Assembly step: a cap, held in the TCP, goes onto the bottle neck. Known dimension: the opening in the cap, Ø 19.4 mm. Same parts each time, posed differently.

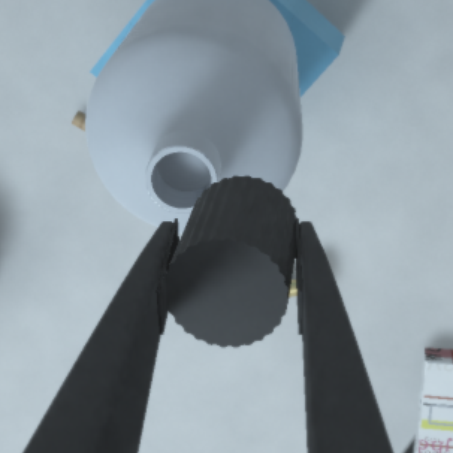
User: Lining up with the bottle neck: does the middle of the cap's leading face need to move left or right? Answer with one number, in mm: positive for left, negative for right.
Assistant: +16
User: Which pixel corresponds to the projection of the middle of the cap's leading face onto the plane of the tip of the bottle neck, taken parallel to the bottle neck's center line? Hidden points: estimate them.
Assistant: (248, 182)

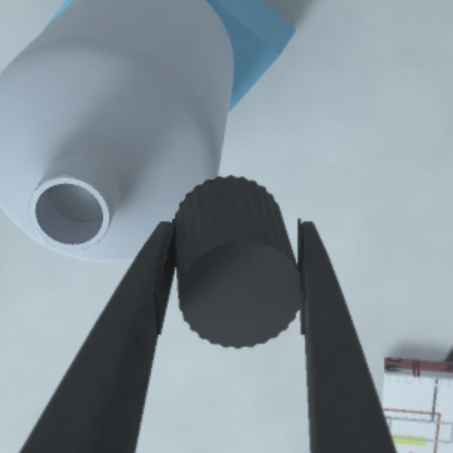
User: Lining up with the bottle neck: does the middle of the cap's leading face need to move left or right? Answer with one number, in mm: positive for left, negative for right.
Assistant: +33
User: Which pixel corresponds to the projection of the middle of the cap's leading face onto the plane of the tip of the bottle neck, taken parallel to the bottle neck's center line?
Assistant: (228, 222)

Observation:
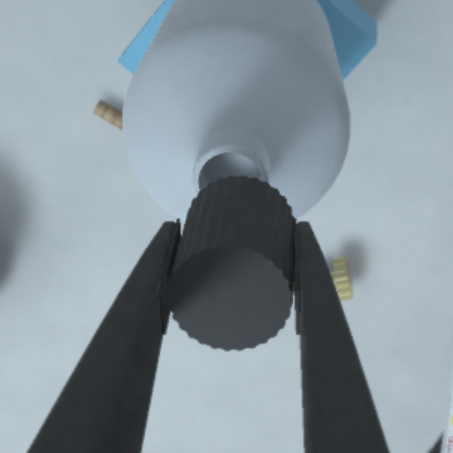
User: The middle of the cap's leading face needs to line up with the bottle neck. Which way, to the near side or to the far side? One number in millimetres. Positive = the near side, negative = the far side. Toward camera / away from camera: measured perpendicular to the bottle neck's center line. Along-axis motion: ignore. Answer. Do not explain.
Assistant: +3
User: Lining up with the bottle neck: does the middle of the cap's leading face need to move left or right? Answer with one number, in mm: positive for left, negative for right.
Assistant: +3
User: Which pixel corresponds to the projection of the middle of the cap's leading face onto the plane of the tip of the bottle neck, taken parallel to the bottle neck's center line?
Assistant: (243, 197)

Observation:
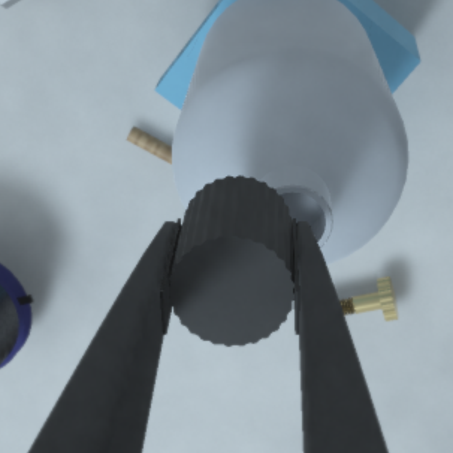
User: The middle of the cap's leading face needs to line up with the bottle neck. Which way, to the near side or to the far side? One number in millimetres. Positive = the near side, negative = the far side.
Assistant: 0
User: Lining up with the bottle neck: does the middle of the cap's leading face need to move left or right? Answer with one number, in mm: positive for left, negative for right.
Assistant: -12
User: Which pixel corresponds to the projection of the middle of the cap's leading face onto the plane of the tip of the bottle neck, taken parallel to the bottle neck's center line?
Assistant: (238, 220)

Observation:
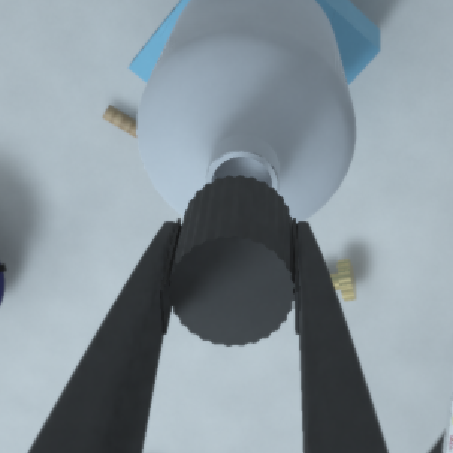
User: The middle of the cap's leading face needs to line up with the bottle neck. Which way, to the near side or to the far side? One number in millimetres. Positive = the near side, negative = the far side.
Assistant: 0
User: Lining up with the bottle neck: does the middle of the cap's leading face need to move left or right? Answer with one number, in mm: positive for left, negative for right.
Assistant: 0
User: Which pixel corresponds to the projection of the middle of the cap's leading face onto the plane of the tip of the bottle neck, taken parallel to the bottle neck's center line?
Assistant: (241, 185)

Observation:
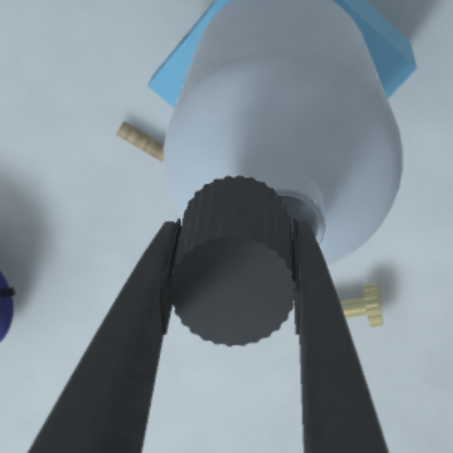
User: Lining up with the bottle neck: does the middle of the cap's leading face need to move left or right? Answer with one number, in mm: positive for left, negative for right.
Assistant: -10
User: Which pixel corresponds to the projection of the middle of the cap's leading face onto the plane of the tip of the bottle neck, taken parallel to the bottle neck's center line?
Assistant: (237, 225)

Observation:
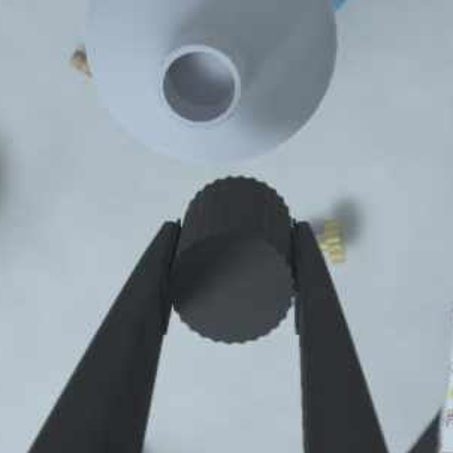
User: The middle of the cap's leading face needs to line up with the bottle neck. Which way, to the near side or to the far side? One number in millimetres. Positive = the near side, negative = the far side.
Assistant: +28
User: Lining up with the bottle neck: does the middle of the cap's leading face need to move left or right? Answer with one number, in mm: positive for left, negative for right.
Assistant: +13
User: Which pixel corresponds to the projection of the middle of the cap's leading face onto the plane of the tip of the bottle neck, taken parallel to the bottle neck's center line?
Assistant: (238, 222)
